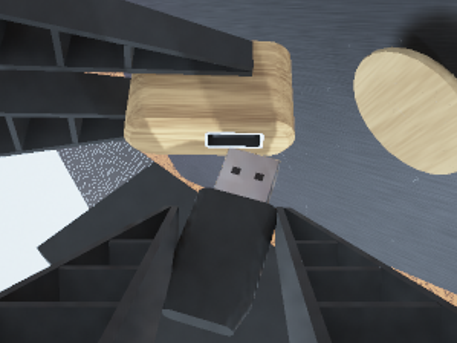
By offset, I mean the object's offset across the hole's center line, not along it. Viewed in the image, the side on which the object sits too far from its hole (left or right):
Right

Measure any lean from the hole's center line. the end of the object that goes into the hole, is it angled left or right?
right
